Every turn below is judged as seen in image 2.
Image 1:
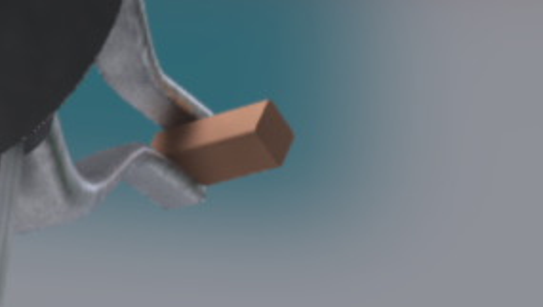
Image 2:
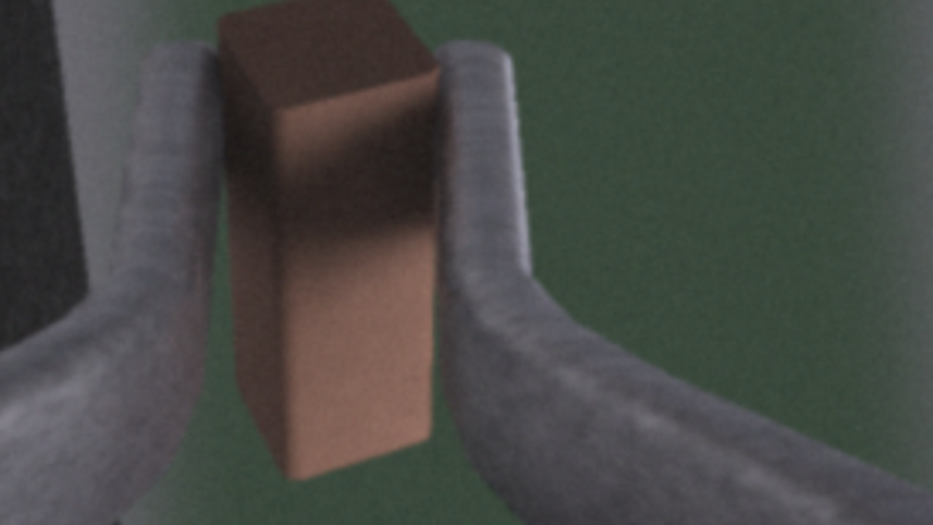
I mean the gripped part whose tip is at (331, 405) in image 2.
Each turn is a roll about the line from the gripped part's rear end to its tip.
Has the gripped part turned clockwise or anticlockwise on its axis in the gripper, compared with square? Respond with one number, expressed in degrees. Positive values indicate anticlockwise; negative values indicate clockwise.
23.1
